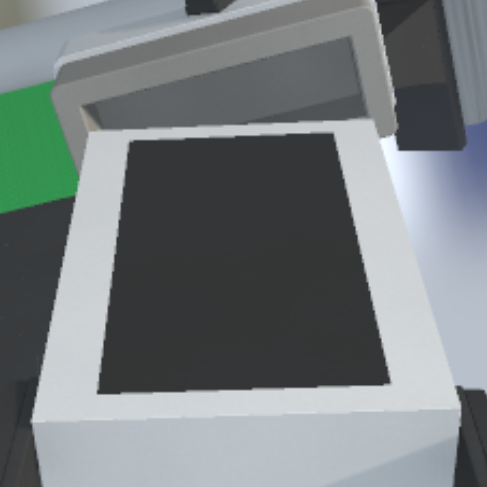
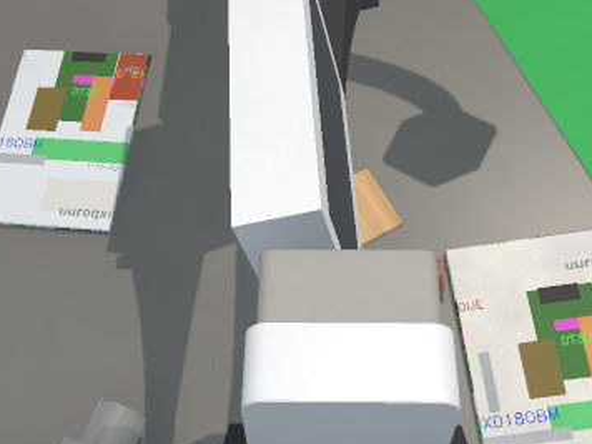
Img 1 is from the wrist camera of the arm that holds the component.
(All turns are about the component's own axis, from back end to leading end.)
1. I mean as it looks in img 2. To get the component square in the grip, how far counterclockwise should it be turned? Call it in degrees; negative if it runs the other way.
+3
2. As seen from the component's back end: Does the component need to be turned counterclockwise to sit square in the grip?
no
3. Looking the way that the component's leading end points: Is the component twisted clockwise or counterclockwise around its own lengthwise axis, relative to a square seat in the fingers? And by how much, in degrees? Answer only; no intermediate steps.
counterclockwise, 3 degrees
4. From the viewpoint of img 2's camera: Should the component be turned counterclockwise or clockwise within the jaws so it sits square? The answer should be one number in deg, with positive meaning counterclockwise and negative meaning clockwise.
+3
